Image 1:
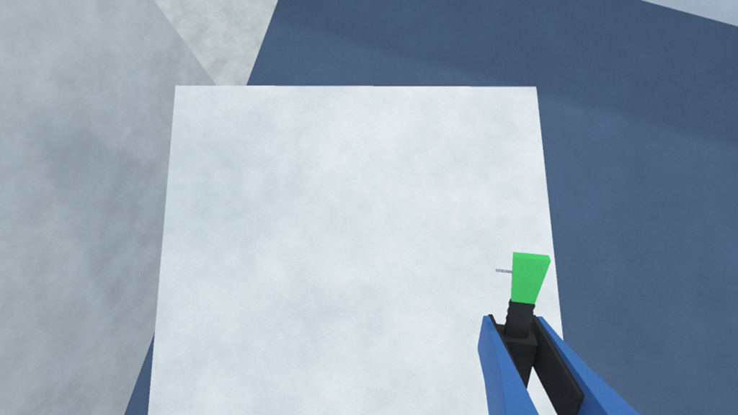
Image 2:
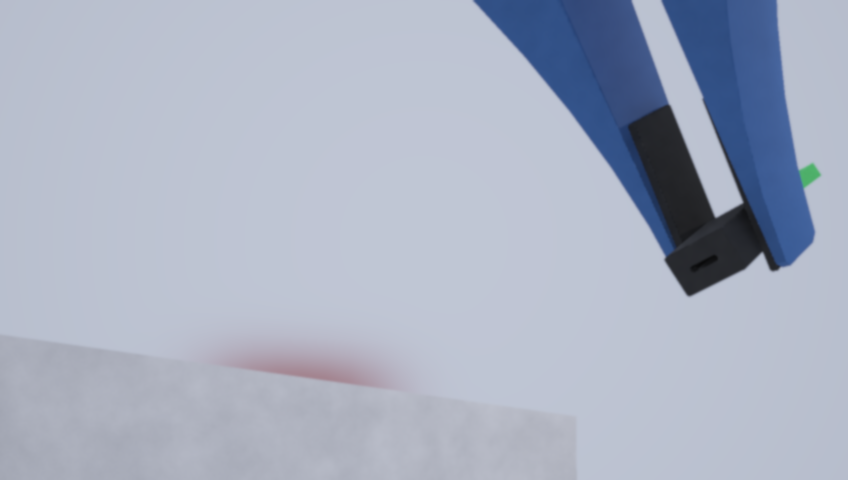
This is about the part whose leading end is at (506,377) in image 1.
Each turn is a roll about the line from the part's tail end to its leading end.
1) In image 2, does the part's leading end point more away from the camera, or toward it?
Toward
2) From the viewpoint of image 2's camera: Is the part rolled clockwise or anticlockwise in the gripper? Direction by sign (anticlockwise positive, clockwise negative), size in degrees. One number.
+12.2
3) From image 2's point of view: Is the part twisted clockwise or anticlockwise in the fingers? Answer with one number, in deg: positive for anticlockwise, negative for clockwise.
+12.2
